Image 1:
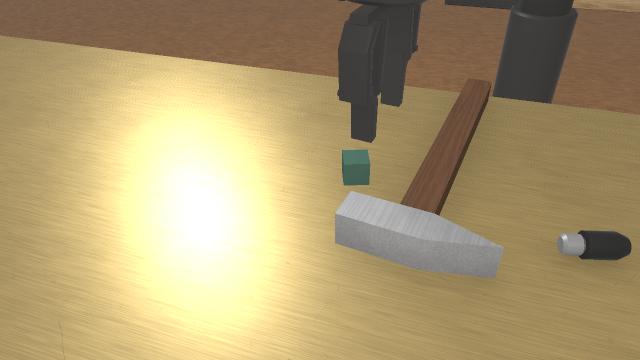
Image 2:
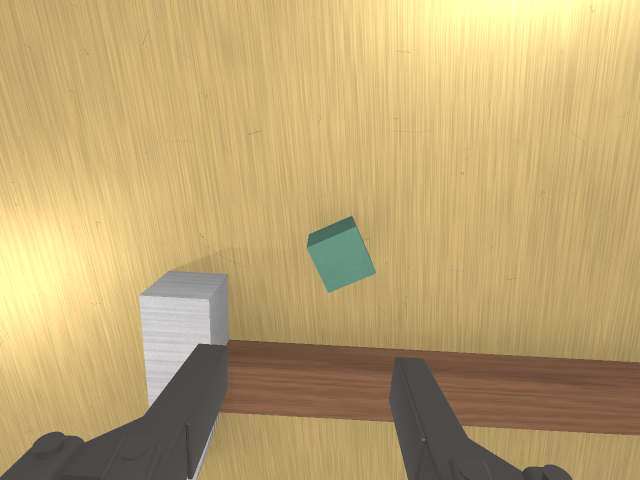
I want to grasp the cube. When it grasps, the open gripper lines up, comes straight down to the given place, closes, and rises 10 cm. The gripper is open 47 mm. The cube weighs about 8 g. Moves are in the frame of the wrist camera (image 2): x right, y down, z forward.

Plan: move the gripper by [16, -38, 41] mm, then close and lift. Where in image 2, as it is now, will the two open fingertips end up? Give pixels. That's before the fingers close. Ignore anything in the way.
[295, 236] and [412, 244]

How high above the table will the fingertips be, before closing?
14 mm

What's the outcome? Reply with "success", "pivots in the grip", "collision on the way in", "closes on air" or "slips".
success

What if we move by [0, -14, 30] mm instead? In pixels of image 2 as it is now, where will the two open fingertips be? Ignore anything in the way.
[248, 300] and [375, 308]

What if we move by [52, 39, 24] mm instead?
[391, 454] and [523, 463]

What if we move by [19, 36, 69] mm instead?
[303, 391] and [401, 397]

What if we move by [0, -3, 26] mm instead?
[246, 333] and [376, 342]
